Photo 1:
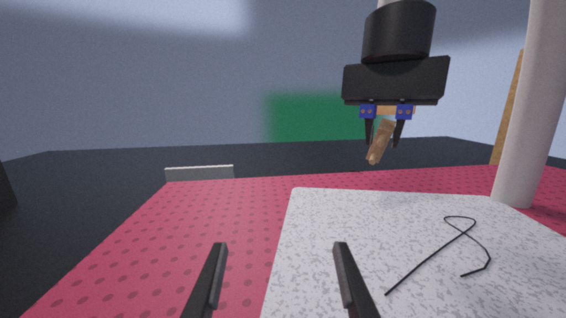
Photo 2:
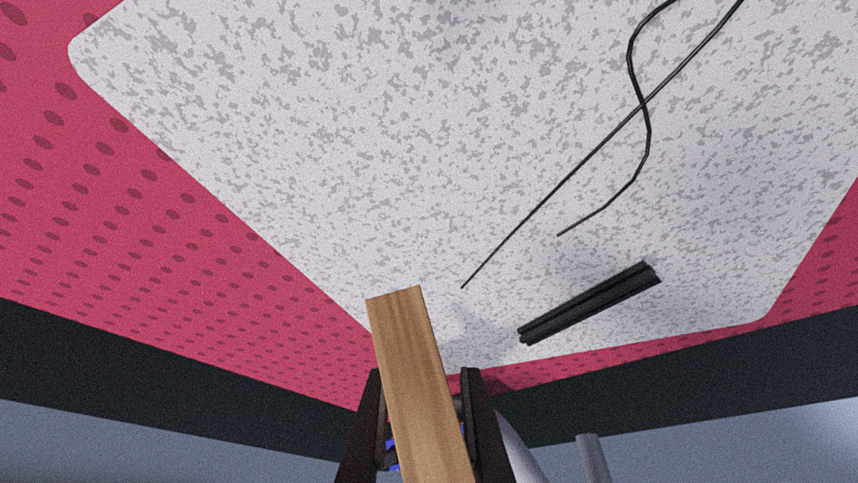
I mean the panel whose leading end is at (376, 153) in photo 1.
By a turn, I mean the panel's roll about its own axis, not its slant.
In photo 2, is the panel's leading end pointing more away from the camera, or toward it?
away
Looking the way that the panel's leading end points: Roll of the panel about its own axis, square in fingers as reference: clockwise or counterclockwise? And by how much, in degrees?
counterclockwise, 16°
